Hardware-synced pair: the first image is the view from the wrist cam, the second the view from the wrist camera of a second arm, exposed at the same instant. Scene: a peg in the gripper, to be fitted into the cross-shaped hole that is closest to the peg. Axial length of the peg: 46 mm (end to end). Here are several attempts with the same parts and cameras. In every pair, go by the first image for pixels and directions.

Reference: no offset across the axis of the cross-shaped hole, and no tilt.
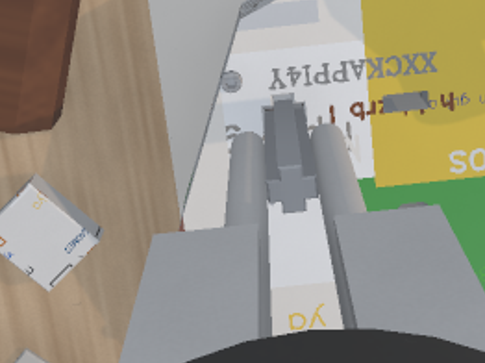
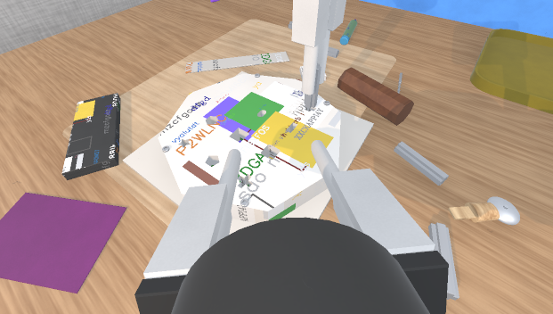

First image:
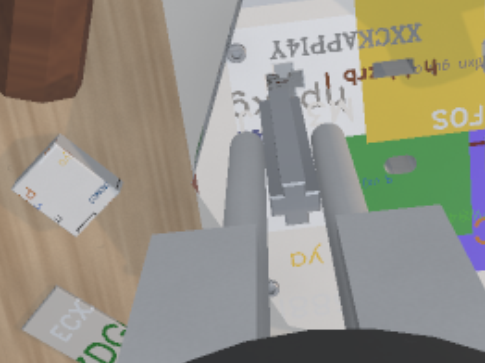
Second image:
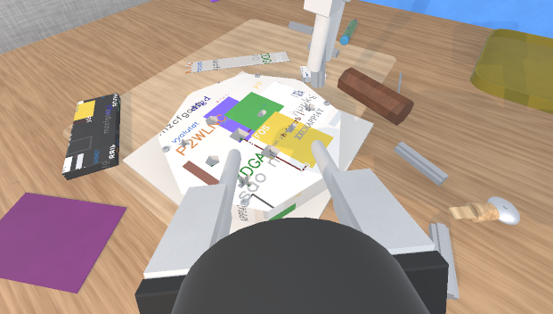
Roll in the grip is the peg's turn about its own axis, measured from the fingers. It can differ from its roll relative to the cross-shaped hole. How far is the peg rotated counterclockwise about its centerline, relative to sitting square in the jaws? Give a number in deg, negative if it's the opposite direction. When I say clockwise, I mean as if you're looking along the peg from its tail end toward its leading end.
0
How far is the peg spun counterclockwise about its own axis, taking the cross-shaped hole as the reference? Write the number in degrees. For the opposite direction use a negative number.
-1
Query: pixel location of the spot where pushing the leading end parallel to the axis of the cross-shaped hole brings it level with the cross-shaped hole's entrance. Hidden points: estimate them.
x=275, y=69

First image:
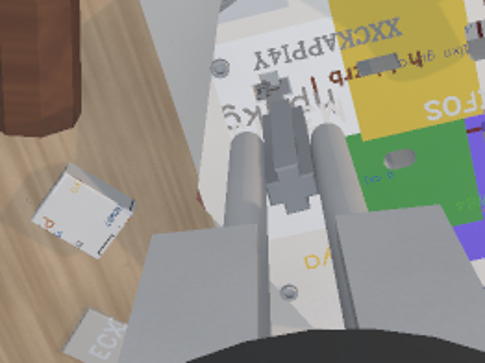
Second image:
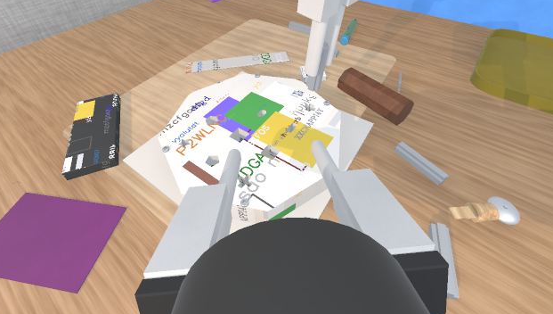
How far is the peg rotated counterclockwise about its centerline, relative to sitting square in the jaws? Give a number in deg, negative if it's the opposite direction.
9
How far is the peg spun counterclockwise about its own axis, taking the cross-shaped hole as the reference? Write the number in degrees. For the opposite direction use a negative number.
0
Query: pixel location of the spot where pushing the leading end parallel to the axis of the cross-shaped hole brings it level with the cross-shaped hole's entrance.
x=282, y=77

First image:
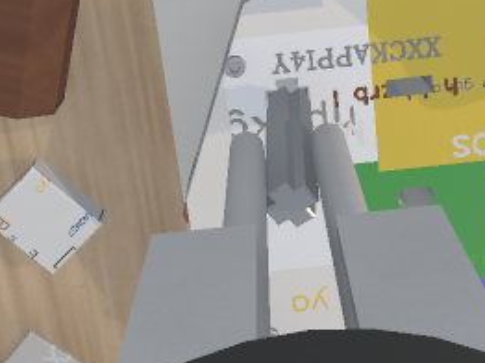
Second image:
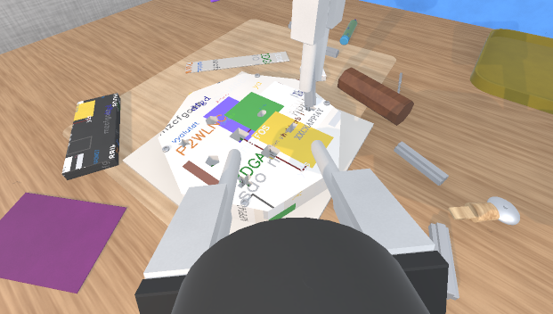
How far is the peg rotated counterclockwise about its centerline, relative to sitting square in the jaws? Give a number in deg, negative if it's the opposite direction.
31
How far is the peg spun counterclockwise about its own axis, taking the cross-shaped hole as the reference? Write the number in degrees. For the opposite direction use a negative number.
31
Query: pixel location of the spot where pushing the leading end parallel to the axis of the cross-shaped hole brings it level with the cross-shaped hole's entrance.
x=287, y=99
